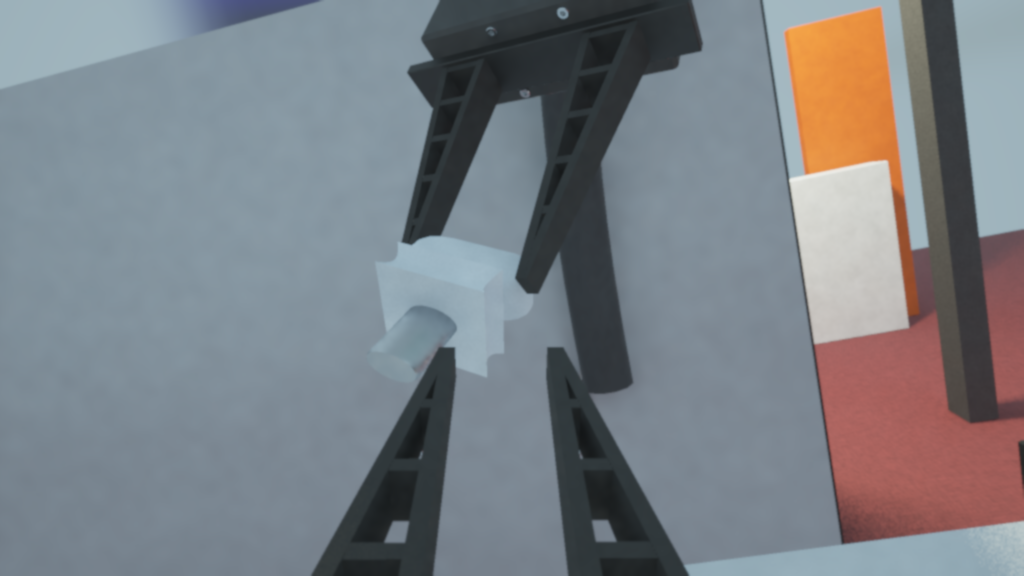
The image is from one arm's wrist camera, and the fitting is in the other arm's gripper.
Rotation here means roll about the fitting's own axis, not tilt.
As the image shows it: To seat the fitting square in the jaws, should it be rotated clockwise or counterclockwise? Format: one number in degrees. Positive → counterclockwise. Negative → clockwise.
18
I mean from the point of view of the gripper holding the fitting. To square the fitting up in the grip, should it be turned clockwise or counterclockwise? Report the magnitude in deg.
clockwise, 18°
